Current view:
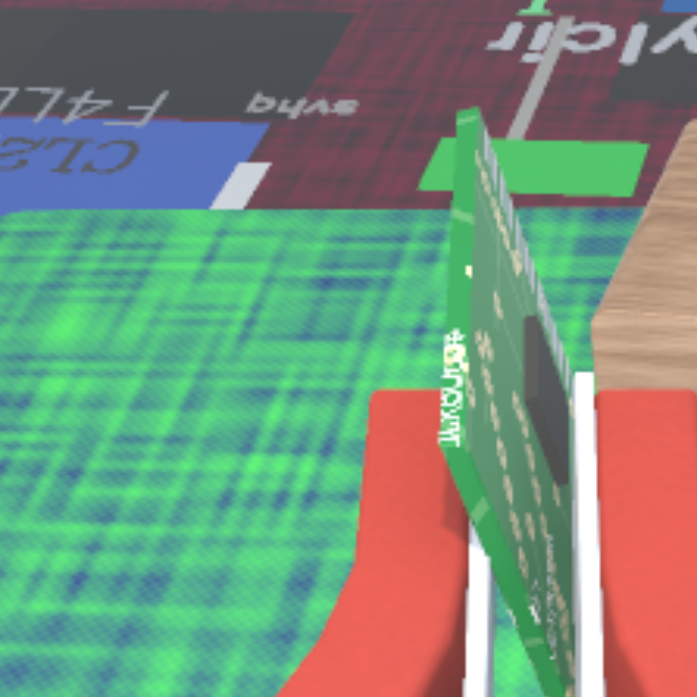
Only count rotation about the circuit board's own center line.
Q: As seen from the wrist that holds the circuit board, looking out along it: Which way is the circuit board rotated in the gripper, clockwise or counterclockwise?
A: counterclockwise
